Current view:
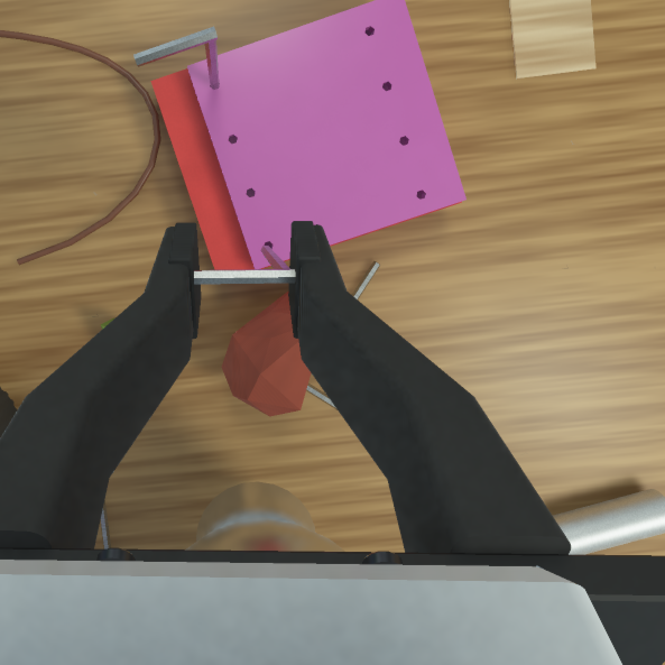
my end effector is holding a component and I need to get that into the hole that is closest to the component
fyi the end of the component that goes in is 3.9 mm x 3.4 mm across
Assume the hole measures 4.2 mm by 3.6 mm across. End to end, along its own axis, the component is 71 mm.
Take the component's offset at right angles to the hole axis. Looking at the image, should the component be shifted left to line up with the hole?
No

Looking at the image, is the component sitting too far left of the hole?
Yes

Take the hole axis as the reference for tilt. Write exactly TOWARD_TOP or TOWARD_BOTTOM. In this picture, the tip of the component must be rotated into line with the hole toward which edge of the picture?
TOWARD_BOTTOM
